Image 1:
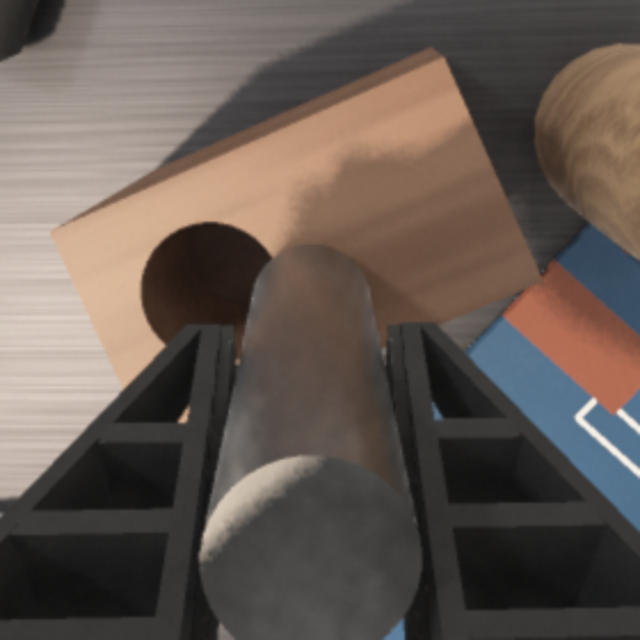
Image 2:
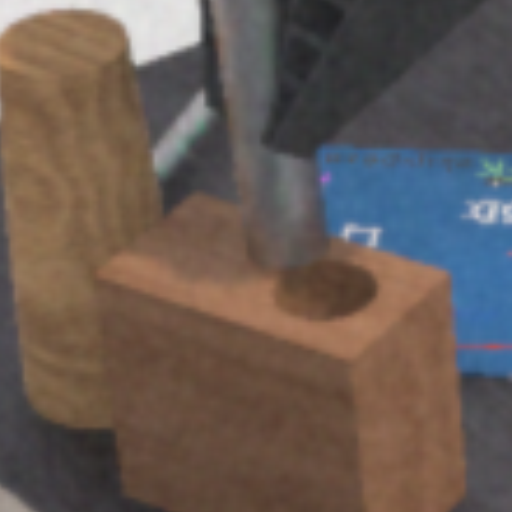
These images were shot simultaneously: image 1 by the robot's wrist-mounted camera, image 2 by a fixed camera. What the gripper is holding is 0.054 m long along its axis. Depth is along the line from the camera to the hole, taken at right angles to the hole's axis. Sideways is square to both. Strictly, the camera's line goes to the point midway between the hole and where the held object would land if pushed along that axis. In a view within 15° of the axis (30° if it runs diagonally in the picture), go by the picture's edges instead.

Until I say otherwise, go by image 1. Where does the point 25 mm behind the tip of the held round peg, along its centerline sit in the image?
(311, 383)

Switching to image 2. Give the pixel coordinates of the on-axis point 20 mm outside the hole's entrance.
(316, 195)

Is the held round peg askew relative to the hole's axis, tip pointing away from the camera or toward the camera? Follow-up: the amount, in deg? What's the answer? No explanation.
toward, 6 degrees

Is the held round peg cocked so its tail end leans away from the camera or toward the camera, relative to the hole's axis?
away

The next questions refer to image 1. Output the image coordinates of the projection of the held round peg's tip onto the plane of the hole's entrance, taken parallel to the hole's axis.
(312, 297)

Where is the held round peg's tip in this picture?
(311, 301)

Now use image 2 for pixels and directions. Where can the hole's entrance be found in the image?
(325, 290)

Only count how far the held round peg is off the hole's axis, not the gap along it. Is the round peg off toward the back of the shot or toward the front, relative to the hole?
Toward the back

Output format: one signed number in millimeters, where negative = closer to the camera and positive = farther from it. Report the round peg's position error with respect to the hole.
11.8

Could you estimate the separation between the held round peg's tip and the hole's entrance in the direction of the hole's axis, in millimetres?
1.8 mm

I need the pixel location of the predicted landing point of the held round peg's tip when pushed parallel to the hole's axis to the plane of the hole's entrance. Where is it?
(289, 257)

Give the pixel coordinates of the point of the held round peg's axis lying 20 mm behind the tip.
(274, 148)

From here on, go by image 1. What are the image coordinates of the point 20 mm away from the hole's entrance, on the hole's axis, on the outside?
(172, 348)

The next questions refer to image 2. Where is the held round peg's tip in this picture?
(288, 248)

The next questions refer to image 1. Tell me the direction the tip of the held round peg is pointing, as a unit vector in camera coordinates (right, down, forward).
[-0.03, -0.09, 1.00]

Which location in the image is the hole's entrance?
(211, 293)
